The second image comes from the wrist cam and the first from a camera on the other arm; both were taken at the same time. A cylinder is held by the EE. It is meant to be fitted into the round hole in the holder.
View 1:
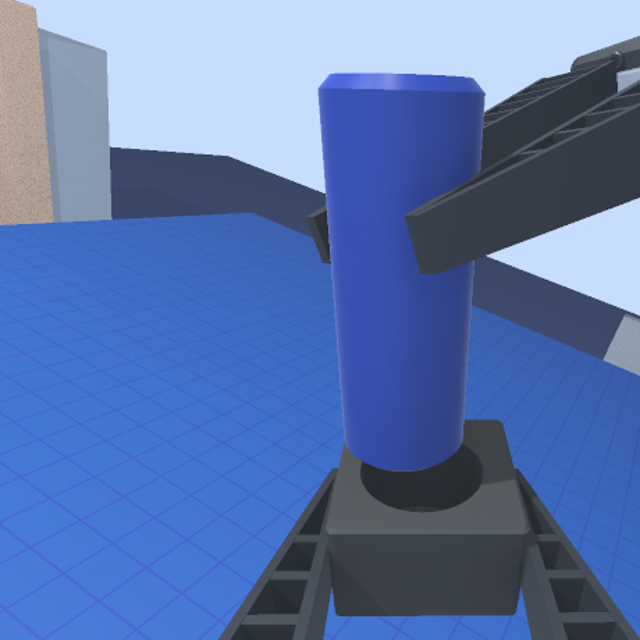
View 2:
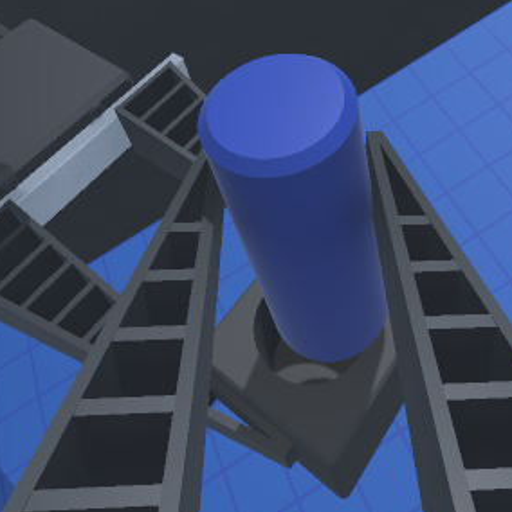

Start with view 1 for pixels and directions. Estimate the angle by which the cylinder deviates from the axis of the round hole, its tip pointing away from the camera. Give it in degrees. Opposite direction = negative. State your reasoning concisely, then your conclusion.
If it were straight, the cylinder would be seen about 54° from end-on
It's seen about 55° from end-on
Its back end leans 55 - 54 = 1° farther from the camera, so its tip points closer to the camera
So: -1
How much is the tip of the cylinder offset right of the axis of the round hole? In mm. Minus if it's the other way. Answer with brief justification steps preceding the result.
Tip at [403, 440], round hole at [421, 468]
Gap along the axis ≈ 5.3 mm
Pushed straight in, it lands at [404, 458]
Its miss has a component of 17.9 px left
Scale that way ≈ 4.3 px/mm
Offset = 17.9 / 4.3 = 4.2 mm
So: -4.2
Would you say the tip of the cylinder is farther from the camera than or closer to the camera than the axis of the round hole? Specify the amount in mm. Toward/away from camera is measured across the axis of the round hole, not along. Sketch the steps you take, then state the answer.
View 1: tip at [403, 440], round hole at [421, 468]
View 2: tip at [331, 305], round hole at [311, 322]
Let g be the gap along the axis, d the offset away from view 1's camera, and s the offset to the right in view 1
s ≈ -4.2 mm
In view 1 it looks 6.5 mm out along the axis: 0.78 g + 0.63 d + 0.01 s = 6.5
In view 2 it looks 1.7 mm out along the axis: 0.44 g - 0.73 d - 0.52 s = 1.7
Solving: g = 5.3 mm, d = 3.8 mm
So: 3.8 mm farther
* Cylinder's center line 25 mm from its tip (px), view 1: [403, 340]
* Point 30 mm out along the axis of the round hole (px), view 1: [423, 350]
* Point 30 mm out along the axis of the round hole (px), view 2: [289, 257]
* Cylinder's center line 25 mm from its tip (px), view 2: [315, 250]
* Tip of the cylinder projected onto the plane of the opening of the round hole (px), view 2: [334, 316]
